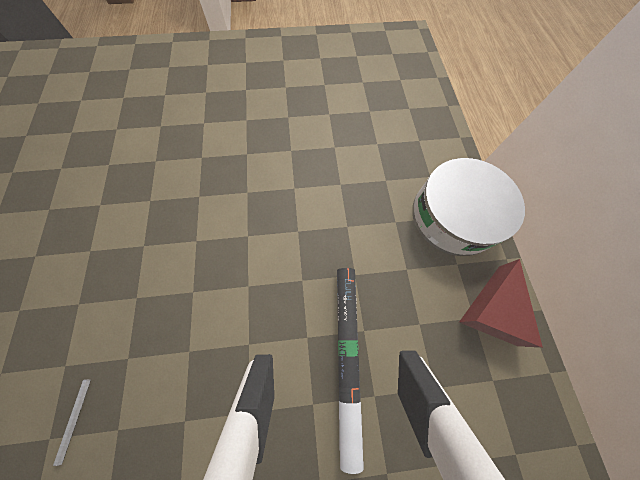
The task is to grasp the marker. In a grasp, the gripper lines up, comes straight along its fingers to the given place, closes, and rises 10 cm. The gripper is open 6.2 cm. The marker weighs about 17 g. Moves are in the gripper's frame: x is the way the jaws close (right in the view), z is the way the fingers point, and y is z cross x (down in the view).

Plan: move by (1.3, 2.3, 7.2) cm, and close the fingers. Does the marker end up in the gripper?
Yes

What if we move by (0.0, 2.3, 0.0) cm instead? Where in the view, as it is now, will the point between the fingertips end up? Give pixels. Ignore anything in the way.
(335, 414)

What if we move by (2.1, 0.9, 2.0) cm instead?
(369, 363)
